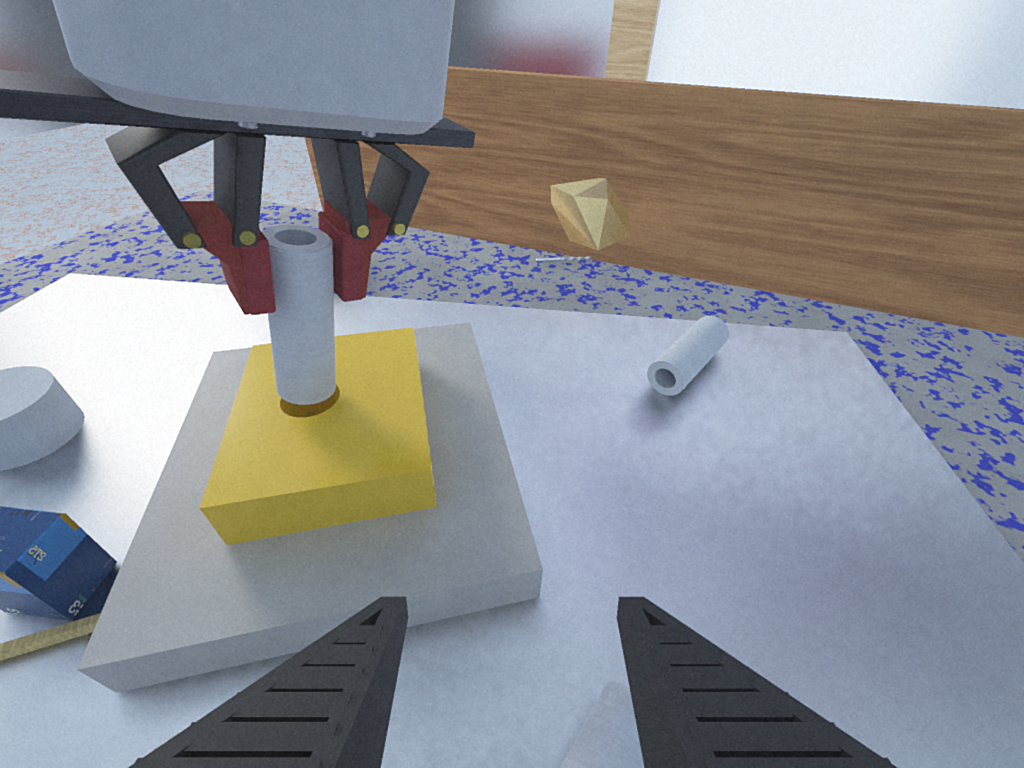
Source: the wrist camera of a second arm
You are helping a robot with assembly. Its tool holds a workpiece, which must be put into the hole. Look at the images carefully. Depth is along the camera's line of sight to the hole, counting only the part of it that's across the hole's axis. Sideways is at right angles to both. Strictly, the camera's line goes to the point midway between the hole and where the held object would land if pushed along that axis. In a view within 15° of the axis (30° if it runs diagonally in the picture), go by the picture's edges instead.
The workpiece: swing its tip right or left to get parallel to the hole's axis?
right

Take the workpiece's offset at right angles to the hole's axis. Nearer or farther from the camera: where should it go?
farther

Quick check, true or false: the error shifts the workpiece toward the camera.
True

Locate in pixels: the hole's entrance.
(310, 397)

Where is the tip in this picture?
(306, 386)

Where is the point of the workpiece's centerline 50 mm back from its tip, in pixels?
(299, 288)

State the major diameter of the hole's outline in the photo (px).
61 px

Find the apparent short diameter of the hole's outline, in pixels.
36 px

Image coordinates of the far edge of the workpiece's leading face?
(301, 370)

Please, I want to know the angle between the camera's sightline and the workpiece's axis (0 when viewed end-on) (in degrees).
51 degrees

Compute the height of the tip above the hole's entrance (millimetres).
7.6 mm

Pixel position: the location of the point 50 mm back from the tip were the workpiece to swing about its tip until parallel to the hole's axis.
(271, 289)

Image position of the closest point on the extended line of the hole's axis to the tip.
(305, 385)

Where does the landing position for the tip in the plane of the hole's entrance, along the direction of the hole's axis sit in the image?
(311, 398)
